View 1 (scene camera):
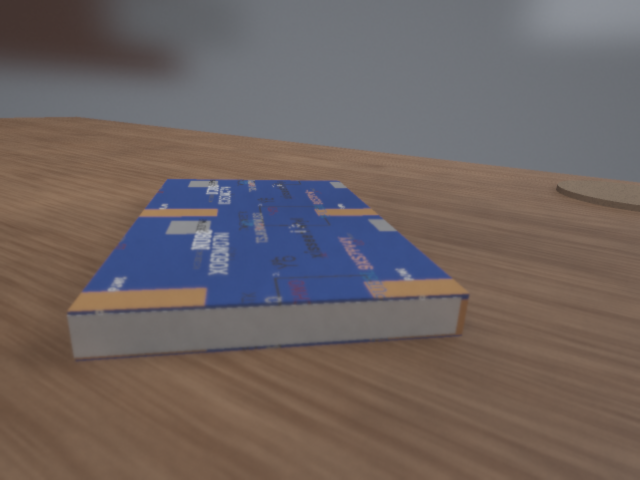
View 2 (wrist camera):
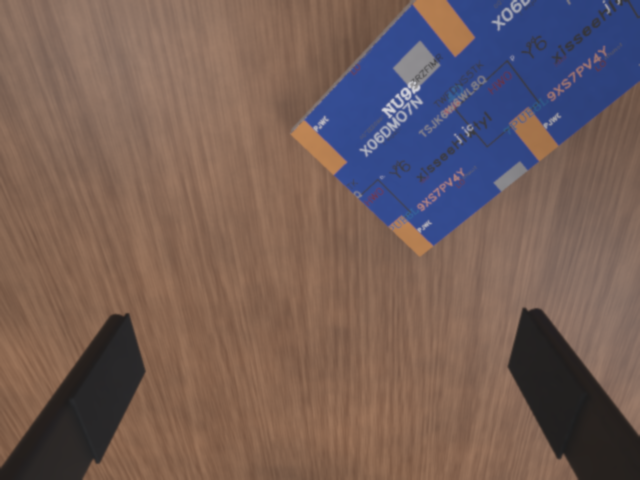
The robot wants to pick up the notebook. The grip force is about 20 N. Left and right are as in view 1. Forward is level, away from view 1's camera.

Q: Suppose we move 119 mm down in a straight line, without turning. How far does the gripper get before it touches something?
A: About 106 mm
